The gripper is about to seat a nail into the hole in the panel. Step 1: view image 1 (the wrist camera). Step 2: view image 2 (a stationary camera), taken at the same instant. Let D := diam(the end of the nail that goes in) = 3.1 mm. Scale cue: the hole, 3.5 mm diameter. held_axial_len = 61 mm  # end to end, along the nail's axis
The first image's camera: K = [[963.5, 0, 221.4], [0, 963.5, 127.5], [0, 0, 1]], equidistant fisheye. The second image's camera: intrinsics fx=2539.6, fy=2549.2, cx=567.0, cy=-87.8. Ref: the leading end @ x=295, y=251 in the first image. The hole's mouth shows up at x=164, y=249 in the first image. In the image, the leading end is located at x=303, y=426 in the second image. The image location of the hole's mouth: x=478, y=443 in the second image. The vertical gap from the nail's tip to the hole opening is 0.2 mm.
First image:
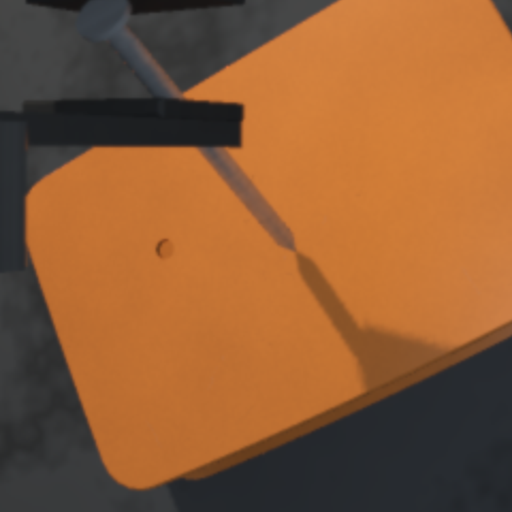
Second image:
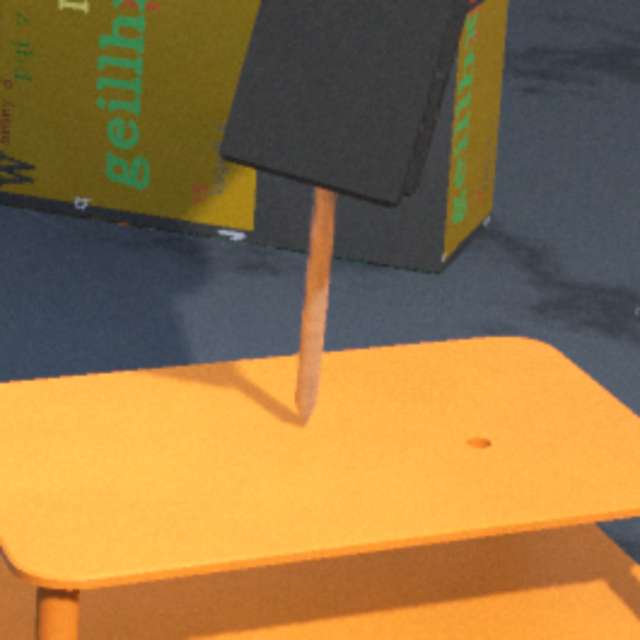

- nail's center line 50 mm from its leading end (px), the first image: x=147, y=70
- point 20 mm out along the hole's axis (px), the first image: x=104, y=233
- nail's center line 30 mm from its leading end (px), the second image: x=319, y=254
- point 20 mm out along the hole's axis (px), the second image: x=489, y=303
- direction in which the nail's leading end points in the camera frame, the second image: [-0.12, 0.85, 0.51]
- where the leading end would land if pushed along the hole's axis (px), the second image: x=303, y=427
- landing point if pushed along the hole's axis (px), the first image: x=295, y=251
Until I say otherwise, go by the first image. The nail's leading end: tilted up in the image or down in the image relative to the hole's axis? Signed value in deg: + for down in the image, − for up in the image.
19
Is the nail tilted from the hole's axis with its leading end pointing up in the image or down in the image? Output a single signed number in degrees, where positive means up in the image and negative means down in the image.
-19
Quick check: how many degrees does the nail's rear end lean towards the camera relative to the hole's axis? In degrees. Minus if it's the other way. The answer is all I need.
-8
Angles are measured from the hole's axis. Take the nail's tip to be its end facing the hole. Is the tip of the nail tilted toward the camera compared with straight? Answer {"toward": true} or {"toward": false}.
{"toward": true}
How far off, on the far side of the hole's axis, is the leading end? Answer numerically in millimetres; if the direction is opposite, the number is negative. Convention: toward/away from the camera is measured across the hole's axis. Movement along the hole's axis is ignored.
-23.5
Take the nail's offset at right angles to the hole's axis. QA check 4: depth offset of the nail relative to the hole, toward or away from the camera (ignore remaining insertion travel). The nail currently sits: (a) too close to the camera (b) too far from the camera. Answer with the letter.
a
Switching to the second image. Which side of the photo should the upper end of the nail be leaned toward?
The left.
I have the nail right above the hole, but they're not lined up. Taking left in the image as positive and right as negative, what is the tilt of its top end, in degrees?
-2°
